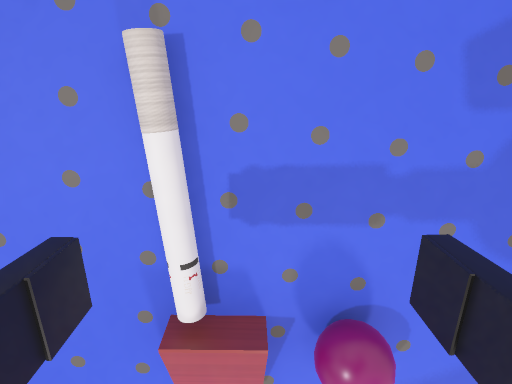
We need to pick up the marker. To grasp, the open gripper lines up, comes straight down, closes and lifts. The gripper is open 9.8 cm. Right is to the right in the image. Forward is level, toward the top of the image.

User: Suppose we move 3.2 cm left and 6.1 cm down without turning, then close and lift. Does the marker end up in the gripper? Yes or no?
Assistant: Yes
